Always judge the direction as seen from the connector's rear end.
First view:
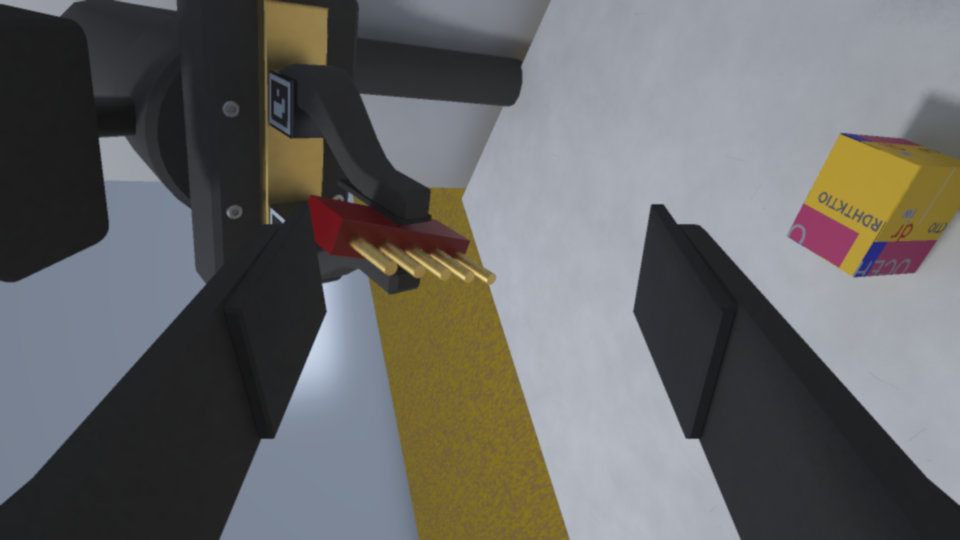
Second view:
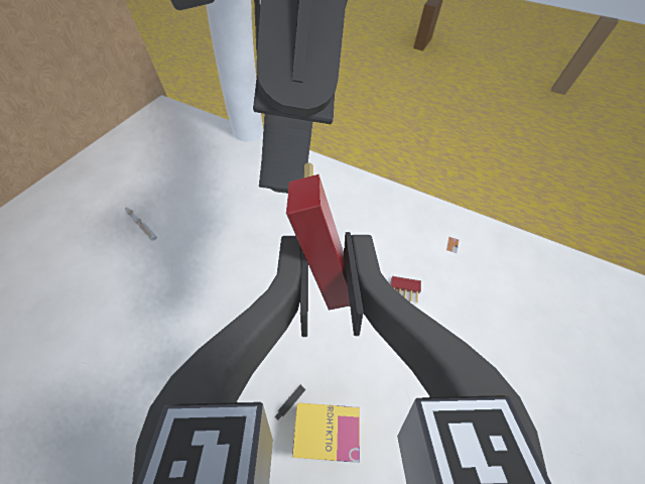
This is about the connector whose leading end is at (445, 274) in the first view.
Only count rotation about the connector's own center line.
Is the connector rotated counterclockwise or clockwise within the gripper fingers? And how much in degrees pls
16° counterclockwise
